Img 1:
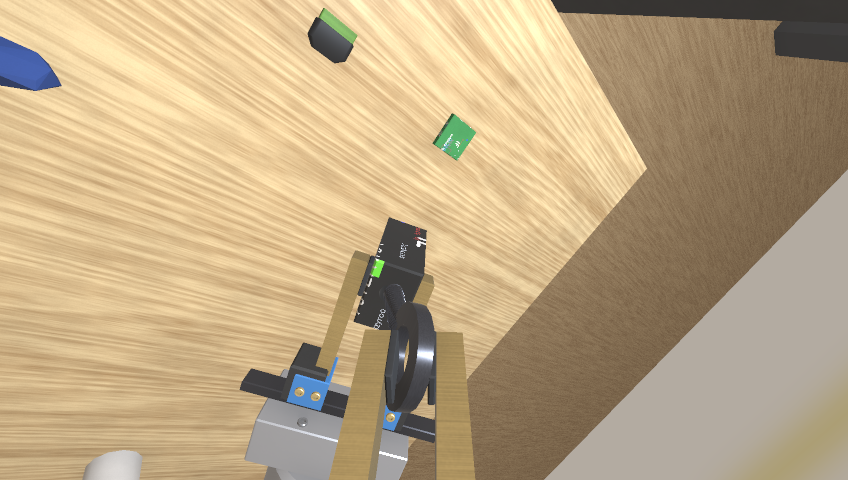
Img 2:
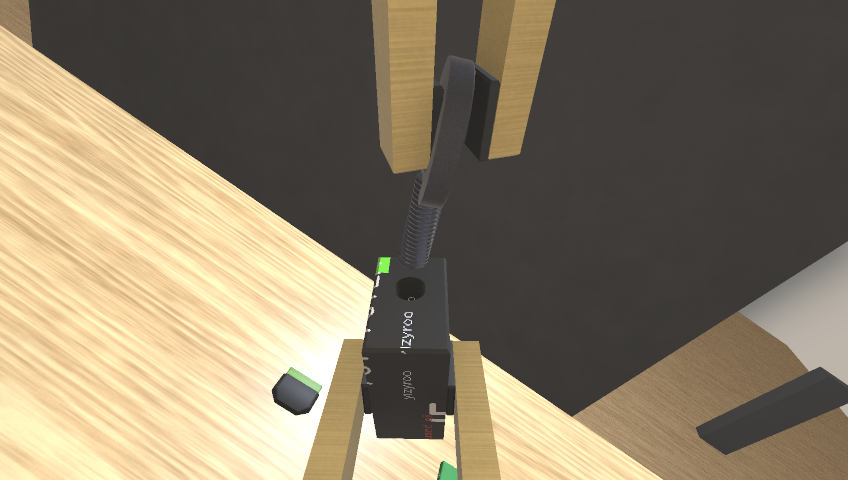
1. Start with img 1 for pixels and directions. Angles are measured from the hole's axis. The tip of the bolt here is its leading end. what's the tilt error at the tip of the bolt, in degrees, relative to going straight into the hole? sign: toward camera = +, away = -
-3°
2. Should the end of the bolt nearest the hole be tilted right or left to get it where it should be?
right
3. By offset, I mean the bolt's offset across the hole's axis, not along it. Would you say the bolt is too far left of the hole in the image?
No
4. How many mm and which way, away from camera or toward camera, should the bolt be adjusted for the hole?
4.9 mm away from the camera.
